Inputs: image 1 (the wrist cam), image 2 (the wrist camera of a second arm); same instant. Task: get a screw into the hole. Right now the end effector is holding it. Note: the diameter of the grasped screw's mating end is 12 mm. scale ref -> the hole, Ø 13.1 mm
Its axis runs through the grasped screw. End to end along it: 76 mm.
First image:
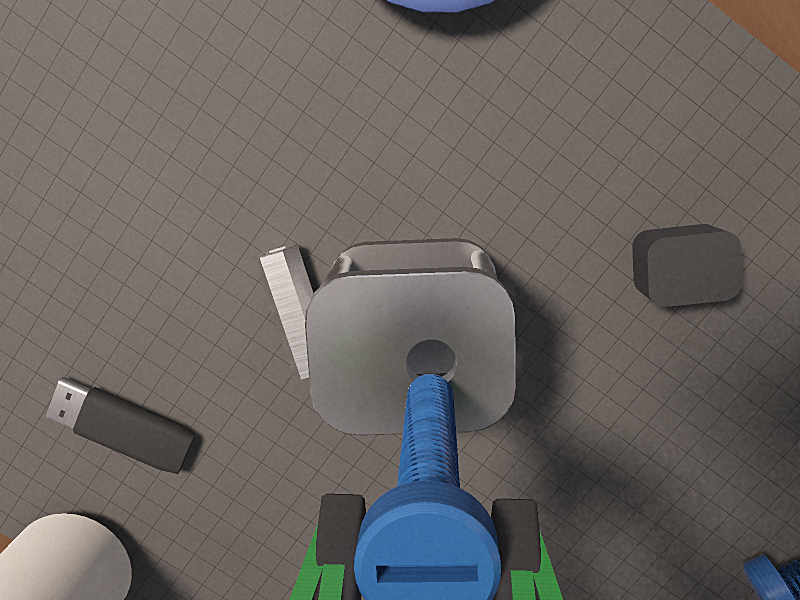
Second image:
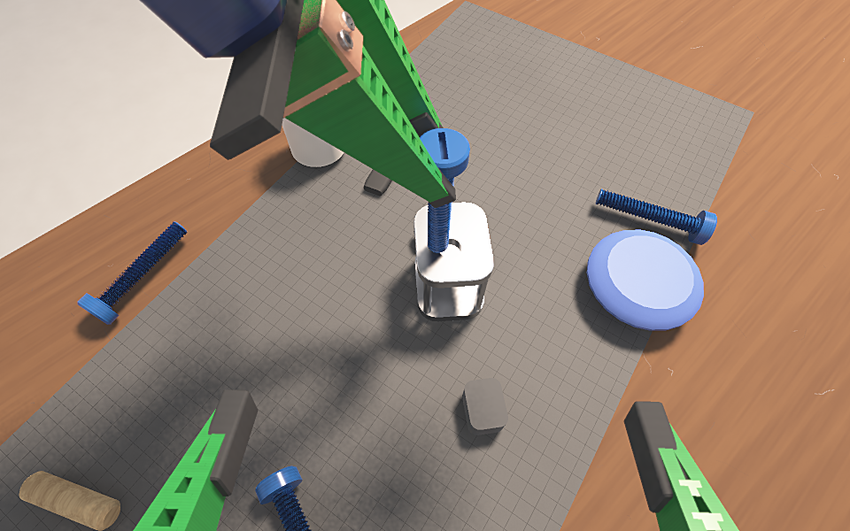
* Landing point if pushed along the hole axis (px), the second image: (437, 247)
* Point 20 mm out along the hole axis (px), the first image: (432, 391)
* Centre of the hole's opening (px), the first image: (431, 363)
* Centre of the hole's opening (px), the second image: (450, 248)
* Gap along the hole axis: 3.5 mm
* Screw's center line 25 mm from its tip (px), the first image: (429, 435)
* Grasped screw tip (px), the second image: (437, 244)
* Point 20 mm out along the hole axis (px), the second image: (452, 228)
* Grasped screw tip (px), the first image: (430, 394)
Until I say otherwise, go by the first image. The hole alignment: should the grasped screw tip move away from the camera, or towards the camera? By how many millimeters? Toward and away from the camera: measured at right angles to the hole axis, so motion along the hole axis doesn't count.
7.1 mm towards
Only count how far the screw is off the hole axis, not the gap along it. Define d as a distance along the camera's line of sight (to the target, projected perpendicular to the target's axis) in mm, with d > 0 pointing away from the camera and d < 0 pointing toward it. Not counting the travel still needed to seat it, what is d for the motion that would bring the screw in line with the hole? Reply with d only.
-7.1
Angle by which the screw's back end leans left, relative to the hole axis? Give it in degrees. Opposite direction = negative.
1
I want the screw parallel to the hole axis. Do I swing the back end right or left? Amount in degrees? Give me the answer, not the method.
1° right
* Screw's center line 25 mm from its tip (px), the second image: (439, 218)
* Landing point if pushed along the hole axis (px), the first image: (430, 389)
